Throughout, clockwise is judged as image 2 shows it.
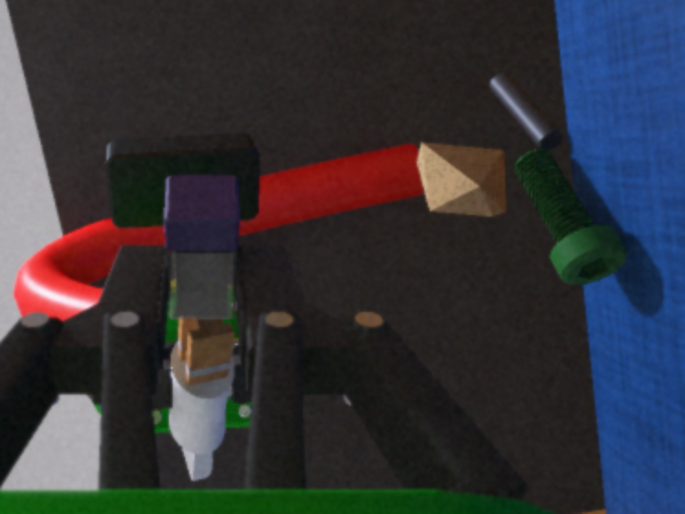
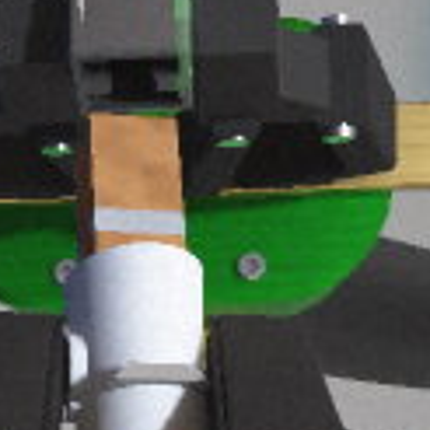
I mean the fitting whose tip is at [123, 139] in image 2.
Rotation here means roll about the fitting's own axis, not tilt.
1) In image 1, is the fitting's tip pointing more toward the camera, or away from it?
Toward

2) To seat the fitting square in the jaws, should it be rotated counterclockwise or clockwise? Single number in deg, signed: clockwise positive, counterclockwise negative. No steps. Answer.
-12.6
